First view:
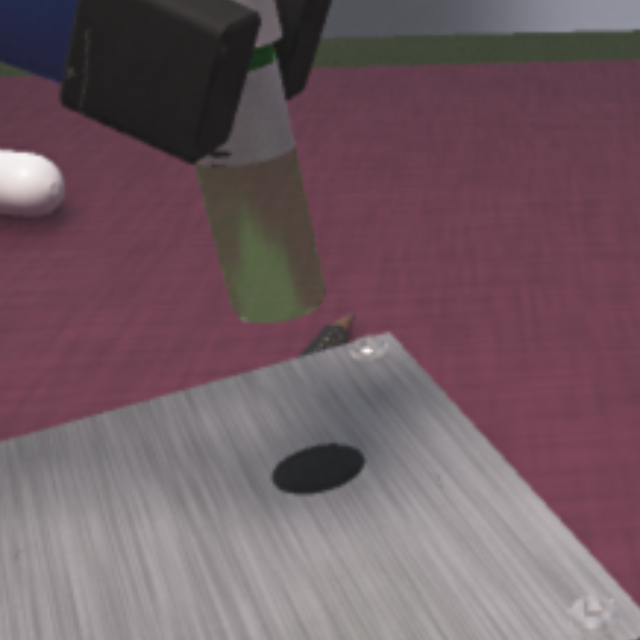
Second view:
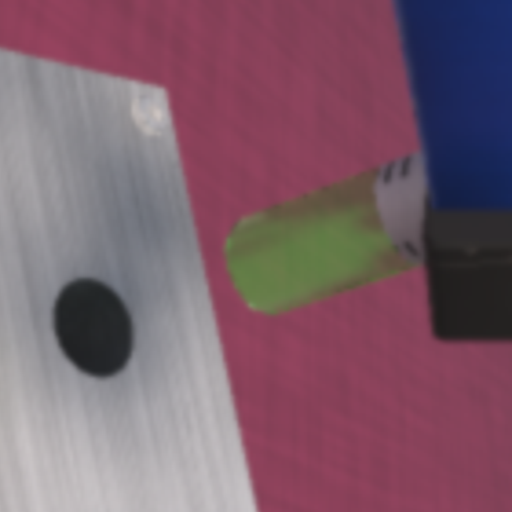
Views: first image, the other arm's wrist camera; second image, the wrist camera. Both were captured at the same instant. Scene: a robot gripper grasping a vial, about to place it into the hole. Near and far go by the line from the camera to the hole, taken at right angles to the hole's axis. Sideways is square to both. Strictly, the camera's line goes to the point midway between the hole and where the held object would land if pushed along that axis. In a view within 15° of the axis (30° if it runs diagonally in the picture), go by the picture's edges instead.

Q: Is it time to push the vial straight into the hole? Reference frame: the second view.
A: Yes. It's lined up and straight, so push it straight in.
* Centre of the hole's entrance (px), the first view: (318, 468)
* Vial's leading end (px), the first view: (280, 305)
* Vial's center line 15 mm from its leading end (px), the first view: (255, 198)
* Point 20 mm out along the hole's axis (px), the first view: (289, 345)
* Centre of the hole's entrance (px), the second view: (95, 327)
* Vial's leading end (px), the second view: (256, 267)
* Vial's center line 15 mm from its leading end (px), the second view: (360, 230)
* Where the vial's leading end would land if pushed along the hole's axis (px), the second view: (95, 324)
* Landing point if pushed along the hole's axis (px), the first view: (319, 466)
